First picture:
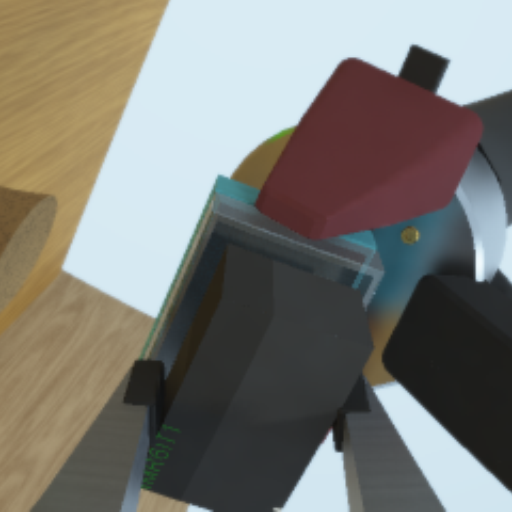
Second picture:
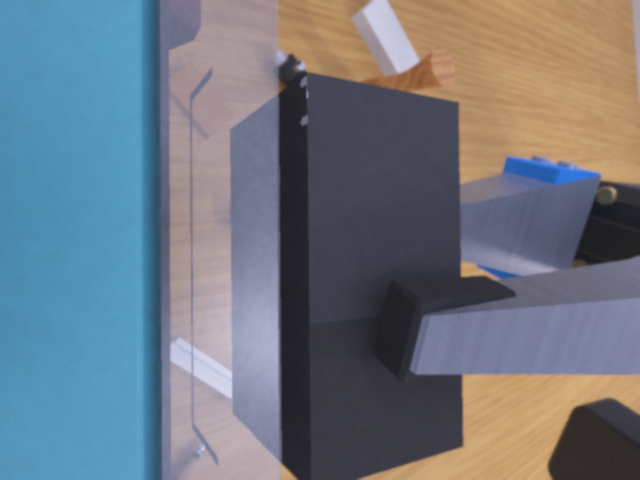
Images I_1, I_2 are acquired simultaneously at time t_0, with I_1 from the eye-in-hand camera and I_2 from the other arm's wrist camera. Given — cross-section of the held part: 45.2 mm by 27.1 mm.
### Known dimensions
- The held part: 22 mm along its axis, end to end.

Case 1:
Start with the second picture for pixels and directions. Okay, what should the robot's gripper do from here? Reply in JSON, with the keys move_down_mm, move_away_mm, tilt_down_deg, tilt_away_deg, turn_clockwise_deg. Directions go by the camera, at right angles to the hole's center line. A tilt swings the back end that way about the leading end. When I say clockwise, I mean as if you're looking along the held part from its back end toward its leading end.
{"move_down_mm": -1.6, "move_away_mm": -0.1, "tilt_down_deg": 0, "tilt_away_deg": 0, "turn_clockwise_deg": 0}
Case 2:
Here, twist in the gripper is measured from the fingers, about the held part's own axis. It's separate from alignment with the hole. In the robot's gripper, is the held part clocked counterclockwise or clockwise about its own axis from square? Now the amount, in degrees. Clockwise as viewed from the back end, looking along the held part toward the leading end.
clockwise, 20.2°
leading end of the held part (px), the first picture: (249, 359)
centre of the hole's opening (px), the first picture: (247, 352)
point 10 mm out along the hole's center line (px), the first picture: (246, 378)
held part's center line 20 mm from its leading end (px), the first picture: (248, 416)
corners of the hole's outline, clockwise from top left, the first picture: (217, 220), (374, 276), (274, 463), (130, 415)
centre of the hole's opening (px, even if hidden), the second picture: (223, 264)
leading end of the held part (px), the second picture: (262, 275)
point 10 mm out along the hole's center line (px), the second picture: (294, 262)
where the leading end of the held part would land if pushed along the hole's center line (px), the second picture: (223, 277)
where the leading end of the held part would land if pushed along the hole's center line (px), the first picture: (250, 346)
